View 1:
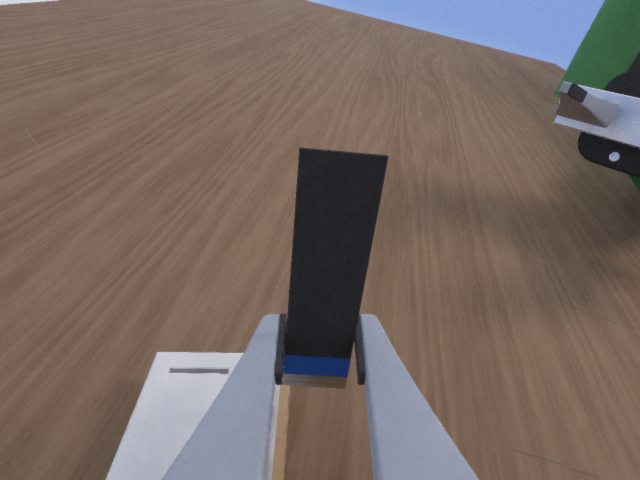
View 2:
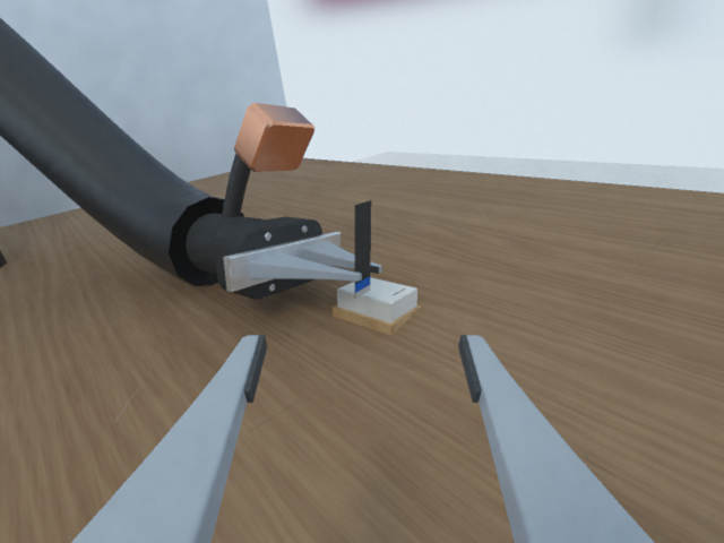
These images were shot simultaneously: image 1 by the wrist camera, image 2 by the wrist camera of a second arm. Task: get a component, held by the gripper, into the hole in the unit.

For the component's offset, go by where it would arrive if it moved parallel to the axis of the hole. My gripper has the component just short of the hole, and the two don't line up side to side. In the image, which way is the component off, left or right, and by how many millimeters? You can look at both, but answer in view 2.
Left, 24 mm
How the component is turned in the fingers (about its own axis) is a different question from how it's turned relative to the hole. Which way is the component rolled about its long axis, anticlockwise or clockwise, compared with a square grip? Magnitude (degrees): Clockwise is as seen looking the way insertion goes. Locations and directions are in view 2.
0°
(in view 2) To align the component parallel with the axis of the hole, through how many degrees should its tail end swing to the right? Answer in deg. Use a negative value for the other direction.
-1
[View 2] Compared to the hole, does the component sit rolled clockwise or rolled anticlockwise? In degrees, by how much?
0°
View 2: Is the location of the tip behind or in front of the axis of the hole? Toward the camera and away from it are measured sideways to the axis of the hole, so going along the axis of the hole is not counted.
In front
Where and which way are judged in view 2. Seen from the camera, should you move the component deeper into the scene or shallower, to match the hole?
Deeper
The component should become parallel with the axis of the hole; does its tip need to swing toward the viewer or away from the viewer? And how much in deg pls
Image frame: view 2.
6° toward
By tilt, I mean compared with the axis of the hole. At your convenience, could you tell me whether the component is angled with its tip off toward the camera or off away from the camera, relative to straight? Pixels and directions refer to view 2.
Away
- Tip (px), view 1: [314, 385]
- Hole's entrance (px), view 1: [198, 370]
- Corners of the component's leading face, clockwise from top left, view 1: [282, 381], [345, 385], [345, 388], [282, 385]
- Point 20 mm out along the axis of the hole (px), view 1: [186, 316]
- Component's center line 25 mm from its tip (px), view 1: [324, 305]
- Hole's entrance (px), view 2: [399, 291]
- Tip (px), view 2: [362, 294]
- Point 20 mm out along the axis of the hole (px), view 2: [399, 263]
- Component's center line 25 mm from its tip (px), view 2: [362, 257]
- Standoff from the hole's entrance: 6 mm
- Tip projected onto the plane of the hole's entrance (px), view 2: [362, 302]
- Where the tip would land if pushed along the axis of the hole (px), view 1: [313, 399]
